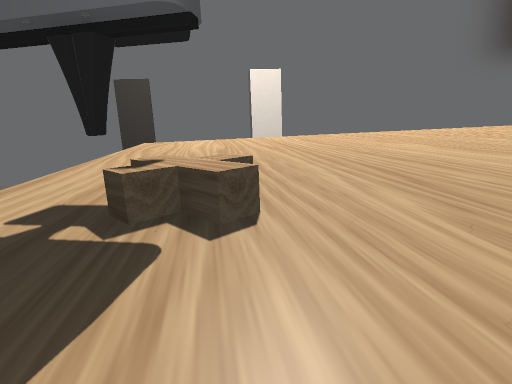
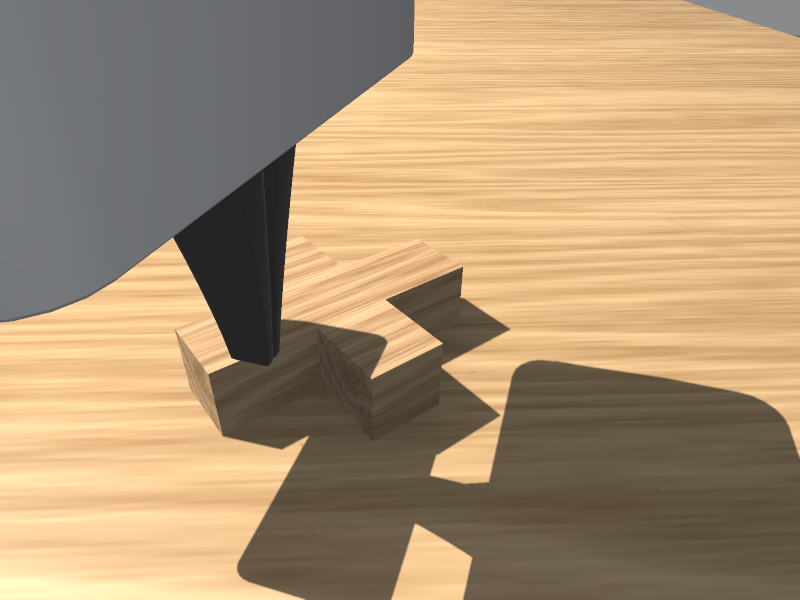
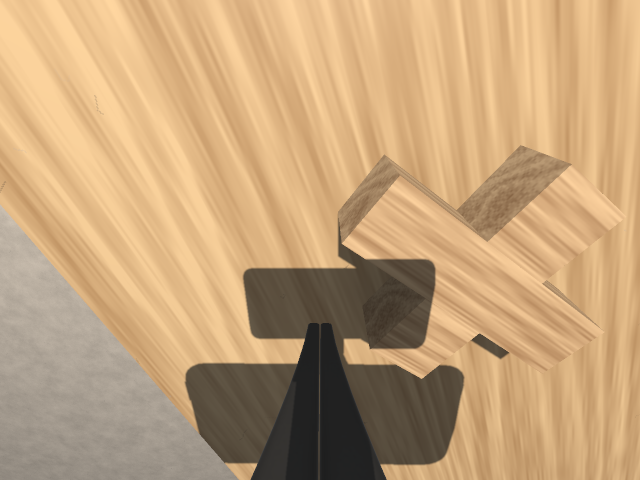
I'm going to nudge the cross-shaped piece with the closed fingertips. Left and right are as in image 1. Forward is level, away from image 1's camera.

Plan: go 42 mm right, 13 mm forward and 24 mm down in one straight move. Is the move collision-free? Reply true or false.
false
